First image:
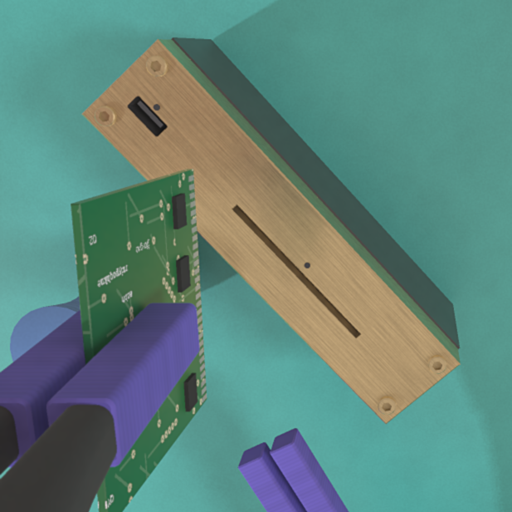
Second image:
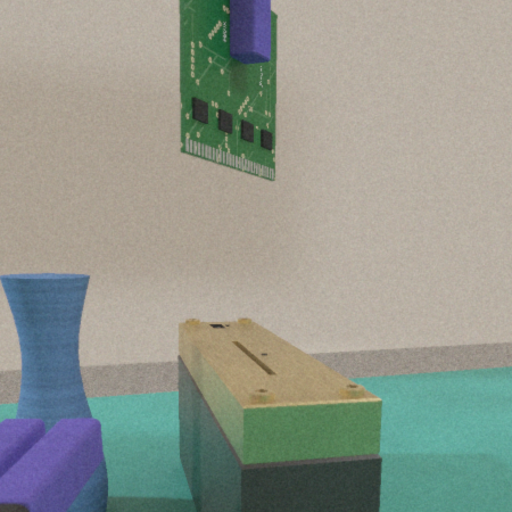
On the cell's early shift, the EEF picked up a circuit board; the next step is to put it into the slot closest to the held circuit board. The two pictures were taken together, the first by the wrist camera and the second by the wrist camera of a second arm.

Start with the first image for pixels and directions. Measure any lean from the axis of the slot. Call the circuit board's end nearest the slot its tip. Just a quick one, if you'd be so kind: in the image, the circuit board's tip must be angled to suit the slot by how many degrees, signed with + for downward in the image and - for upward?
-3°

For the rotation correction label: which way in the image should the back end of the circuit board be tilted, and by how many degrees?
Right, 2°

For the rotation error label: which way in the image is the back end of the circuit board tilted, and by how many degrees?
Left, 2°

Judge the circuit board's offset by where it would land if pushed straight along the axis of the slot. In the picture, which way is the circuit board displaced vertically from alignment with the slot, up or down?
Up

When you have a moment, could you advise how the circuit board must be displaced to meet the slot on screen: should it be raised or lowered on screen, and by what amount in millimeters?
Lowered, 14.2 mm

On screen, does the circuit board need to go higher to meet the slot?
No

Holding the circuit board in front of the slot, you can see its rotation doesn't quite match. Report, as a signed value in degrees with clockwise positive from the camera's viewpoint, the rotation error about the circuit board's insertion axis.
+41 degrees

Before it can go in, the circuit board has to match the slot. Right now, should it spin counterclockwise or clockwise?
counterclockwise

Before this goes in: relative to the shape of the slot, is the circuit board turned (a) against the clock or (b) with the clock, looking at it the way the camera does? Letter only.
b

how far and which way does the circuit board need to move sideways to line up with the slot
14.9 mm right
